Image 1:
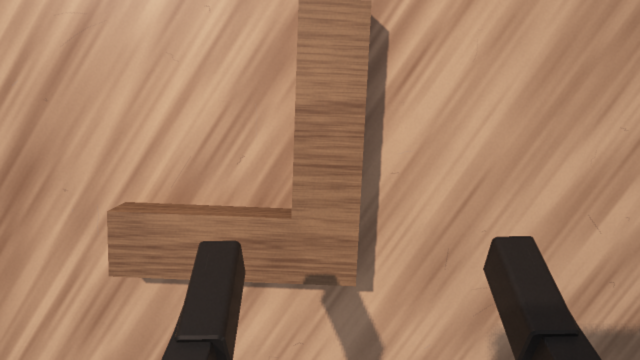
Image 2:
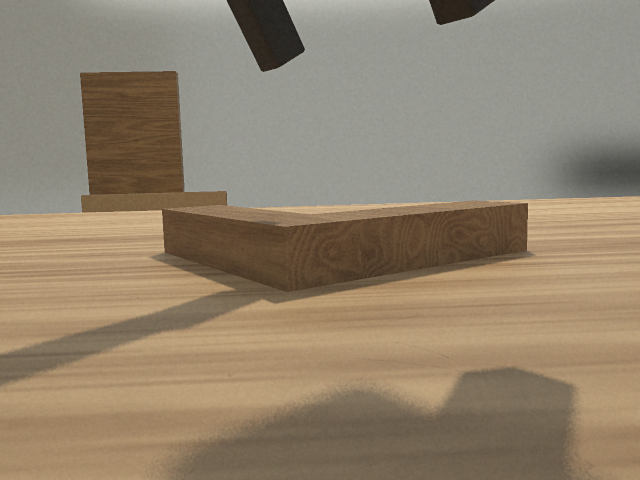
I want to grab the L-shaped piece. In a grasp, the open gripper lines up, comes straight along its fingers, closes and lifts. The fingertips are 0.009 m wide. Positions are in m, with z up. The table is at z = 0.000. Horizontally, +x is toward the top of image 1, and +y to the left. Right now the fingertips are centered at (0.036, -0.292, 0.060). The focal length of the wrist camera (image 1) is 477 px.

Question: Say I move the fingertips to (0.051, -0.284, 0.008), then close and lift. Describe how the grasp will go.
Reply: It's held firmly, and lifts cleanly.
